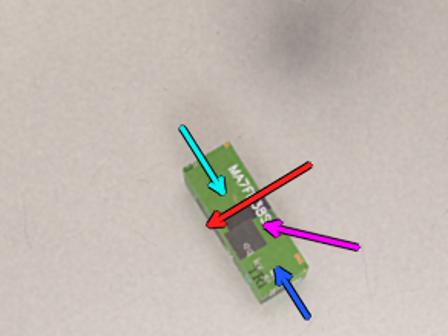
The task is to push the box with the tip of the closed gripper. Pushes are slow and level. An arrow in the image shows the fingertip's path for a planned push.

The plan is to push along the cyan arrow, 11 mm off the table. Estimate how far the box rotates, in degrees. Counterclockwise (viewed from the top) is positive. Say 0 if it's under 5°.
0
